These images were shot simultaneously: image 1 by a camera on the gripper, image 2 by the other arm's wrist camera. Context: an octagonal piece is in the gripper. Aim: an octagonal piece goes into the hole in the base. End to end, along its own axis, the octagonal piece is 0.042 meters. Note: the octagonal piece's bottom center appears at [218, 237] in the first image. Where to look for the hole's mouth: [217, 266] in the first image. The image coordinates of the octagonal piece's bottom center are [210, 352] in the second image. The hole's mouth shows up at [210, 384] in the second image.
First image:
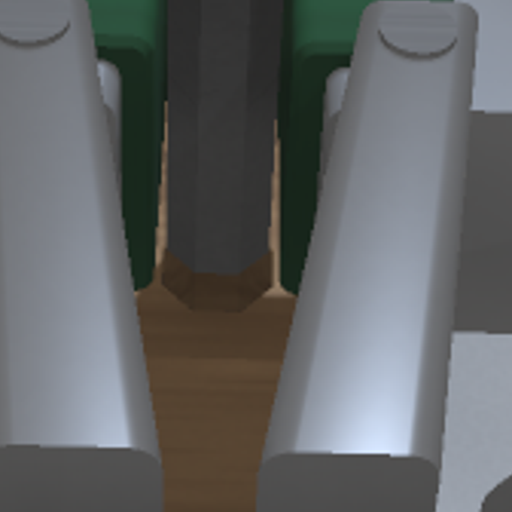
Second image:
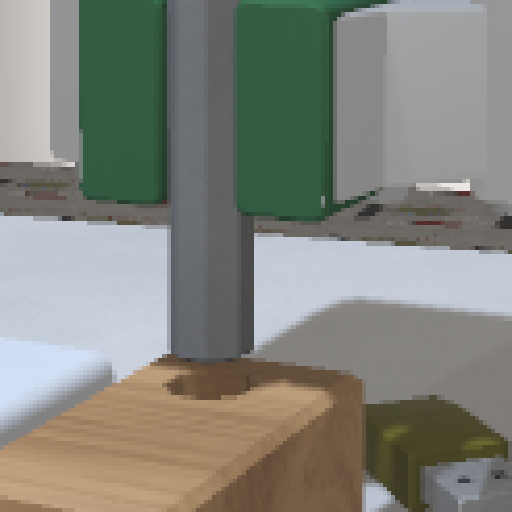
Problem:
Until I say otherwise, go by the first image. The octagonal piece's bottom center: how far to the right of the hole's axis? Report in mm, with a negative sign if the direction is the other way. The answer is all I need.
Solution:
0.0
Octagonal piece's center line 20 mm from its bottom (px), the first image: [224, 45]
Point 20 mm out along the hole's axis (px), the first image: [223, 78]
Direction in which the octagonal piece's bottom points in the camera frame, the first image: [-0.04, 0.84, 0.54]
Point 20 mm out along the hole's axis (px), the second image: [209, 190]
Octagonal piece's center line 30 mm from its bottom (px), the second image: [210, 61]
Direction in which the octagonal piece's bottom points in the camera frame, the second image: [0.00, 1.00, 0.05]
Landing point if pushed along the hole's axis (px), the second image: [210, 383]
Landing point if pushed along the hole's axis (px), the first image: [217, 266]
